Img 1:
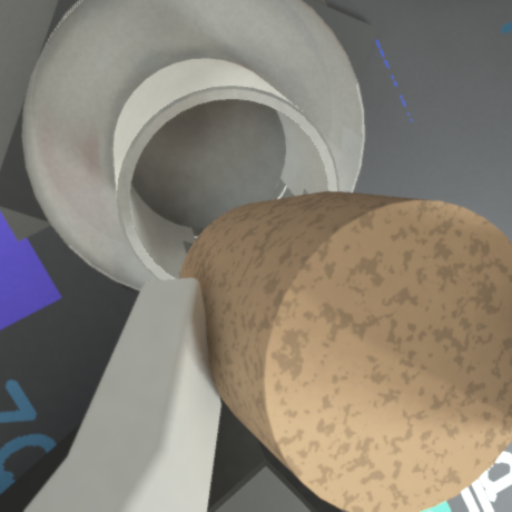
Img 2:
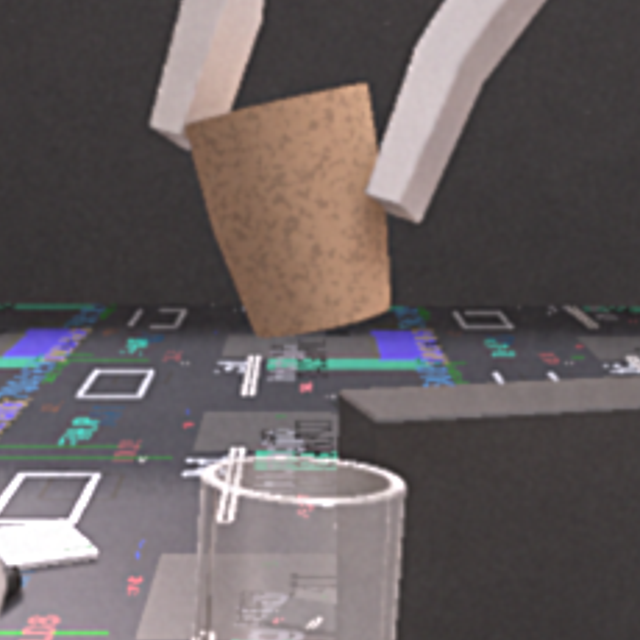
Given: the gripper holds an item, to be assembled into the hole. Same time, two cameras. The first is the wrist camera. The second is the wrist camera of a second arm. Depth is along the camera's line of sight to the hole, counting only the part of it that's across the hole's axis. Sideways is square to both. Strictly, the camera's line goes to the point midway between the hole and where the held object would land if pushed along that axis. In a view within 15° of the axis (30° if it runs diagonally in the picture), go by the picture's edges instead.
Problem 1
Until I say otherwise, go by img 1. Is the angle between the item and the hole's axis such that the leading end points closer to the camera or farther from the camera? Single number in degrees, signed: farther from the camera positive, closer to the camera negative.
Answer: 1
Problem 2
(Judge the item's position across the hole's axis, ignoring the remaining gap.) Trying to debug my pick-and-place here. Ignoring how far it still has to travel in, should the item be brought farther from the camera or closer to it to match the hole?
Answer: Closer
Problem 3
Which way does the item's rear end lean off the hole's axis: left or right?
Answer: Right
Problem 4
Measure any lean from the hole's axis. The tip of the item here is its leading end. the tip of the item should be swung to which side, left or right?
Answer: right
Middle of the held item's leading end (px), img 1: (263, 290)
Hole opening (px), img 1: (231, 198)
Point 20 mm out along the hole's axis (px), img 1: (254, 242)
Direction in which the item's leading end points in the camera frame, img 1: [-0.45, -0.14, 0.88]
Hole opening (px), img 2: (303, 477)
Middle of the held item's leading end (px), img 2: (323, 320)
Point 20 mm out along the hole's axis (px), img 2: (311, 338)
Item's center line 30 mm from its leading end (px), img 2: (277, 114)
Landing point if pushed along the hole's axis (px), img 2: (313, 471)
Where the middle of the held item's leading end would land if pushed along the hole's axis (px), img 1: (236, 235)
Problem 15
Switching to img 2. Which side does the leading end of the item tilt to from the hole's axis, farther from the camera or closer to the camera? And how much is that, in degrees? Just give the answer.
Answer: Farther, 1°
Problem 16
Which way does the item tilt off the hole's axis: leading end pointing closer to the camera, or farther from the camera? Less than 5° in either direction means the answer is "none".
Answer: none
